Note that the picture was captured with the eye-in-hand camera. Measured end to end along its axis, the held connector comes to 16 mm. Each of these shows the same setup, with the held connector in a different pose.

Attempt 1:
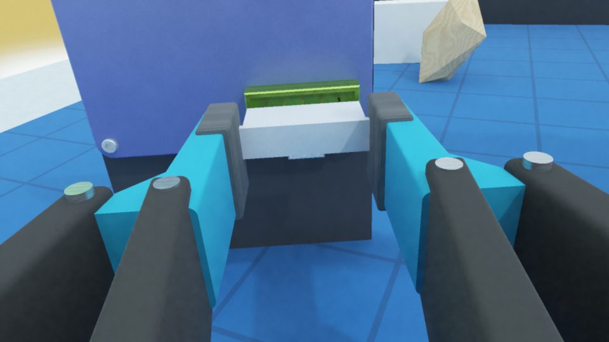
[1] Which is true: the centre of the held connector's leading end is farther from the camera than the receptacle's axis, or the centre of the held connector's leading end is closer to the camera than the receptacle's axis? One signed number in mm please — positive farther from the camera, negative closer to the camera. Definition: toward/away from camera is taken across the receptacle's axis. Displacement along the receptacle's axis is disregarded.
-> 0.0

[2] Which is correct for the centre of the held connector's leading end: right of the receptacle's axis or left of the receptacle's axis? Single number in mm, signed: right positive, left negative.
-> 0.0

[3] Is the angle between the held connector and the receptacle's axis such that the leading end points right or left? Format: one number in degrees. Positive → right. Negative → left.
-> 0
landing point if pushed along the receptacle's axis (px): (303, 107)

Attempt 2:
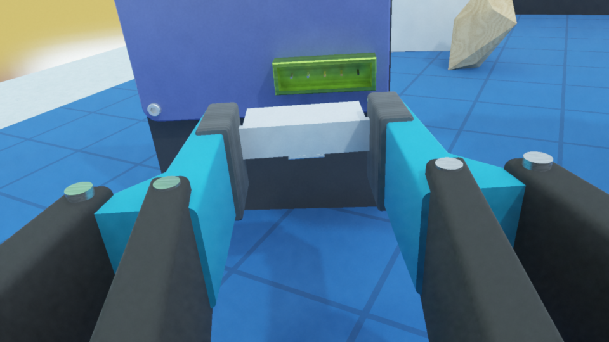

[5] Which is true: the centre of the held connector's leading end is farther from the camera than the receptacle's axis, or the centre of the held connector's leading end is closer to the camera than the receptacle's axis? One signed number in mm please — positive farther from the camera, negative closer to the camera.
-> 4.5

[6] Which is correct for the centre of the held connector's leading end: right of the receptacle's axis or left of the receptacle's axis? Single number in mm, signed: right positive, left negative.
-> -5.2

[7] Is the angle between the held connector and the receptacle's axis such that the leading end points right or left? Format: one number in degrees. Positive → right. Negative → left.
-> -5
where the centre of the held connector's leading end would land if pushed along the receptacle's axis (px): (308, 87)

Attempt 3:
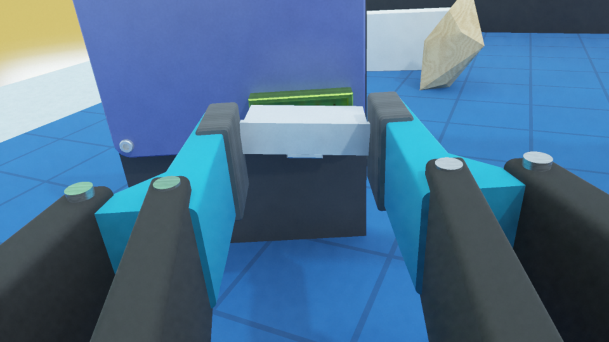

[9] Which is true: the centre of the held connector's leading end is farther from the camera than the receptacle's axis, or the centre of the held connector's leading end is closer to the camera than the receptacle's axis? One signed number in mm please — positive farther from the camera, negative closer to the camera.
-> -5.8

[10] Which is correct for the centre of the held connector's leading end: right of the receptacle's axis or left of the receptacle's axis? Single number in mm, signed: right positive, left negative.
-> 1.7

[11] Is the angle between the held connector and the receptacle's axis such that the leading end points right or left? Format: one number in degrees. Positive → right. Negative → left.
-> 2
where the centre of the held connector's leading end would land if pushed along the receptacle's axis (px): (306, 96)

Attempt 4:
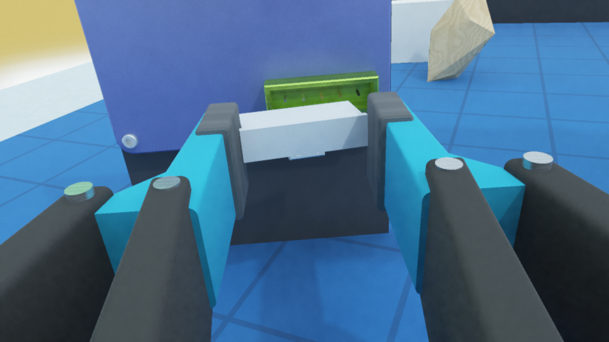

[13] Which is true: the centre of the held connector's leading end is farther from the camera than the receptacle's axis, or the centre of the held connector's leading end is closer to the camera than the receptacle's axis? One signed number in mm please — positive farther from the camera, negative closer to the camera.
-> 2.0

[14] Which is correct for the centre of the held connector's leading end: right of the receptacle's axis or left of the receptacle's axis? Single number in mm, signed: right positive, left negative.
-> -9.0

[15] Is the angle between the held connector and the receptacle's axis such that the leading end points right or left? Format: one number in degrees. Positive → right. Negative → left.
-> -10
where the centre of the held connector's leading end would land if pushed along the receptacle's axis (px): (295, 108)

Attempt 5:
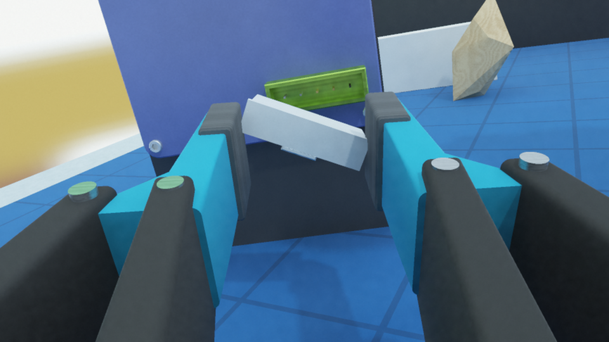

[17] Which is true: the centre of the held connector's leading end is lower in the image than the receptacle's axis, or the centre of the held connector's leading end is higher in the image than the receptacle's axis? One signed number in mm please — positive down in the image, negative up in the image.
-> 4.9

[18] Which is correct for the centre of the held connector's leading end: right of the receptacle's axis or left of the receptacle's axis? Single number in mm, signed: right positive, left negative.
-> -2.3

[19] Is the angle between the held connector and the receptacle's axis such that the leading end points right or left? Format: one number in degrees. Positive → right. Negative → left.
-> -3
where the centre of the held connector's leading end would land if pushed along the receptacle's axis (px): (310, 106)

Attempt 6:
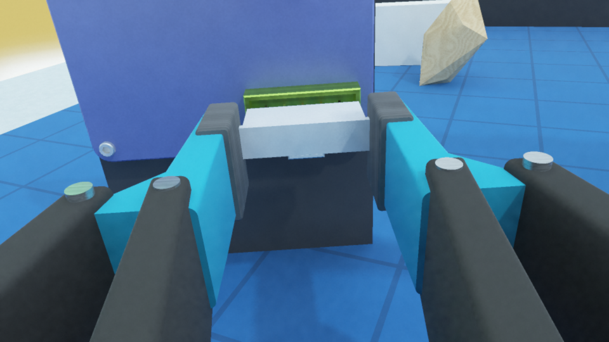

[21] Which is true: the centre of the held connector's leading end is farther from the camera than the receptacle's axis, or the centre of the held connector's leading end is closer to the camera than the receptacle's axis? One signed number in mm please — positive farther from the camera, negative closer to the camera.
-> 0.1

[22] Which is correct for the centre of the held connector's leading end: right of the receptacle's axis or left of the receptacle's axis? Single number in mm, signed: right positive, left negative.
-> 0.0

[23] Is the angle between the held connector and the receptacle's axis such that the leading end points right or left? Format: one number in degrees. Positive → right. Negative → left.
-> 0
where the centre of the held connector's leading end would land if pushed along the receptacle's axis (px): (303, 110)

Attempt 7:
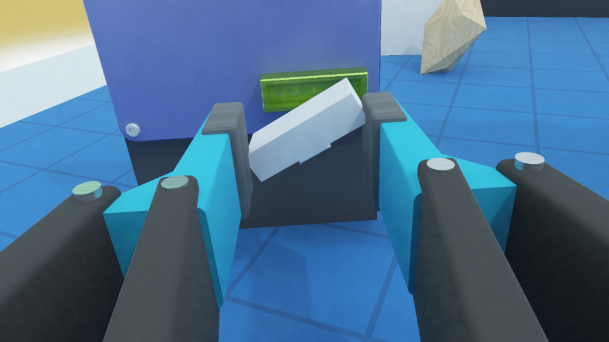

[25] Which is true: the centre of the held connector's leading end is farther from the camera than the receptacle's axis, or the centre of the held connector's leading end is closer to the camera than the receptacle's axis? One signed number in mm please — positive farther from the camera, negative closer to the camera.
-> 0.1

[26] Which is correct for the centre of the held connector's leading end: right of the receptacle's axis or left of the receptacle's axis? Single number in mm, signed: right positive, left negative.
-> -3.7

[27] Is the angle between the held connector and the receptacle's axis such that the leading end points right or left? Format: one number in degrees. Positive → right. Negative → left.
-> 3
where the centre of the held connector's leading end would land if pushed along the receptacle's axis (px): (304, 94)

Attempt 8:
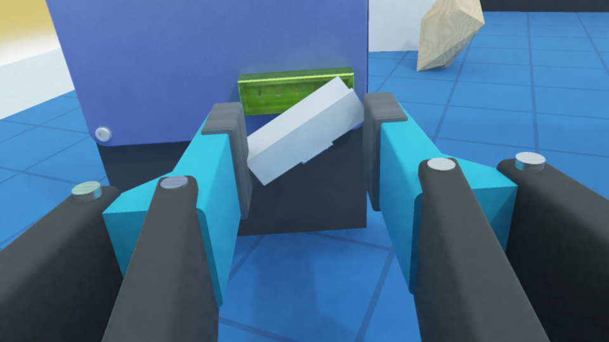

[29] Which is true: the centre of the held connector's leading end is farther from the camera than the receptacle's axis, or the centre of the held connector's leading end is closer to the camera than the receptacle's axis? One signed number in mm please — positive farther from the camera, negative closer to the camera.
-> 3.4

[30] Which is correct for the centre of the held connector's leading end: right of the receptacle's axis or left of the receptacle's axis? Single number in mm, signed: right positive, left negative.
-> 0.3

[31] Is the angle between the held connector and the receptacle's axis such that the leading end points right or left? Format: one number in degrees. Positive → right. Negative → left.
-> -7
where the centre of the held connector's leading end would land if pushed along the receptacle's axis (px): (298, 105)
